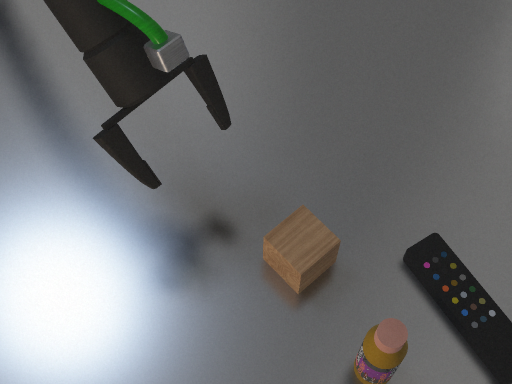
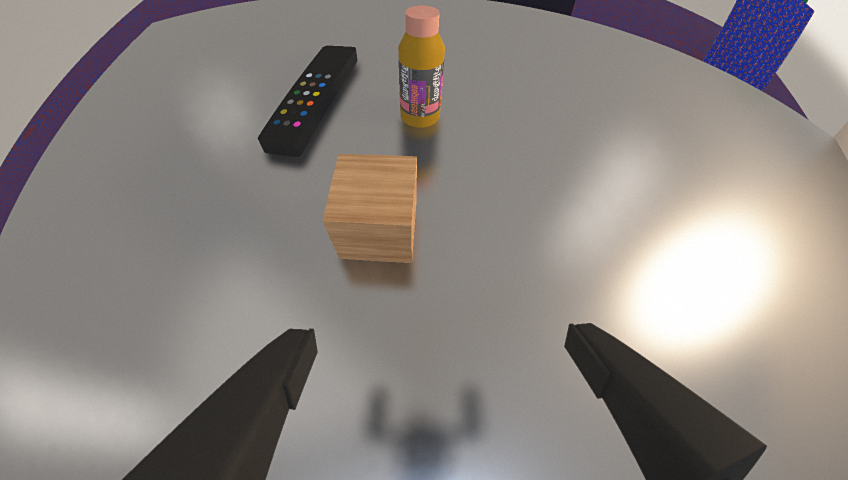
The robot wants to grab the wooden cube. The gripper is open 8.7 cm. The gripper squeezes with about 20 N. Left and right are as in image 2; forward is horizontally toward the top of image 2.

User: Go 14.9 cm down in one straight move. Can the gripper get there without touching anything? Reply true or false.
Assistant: false
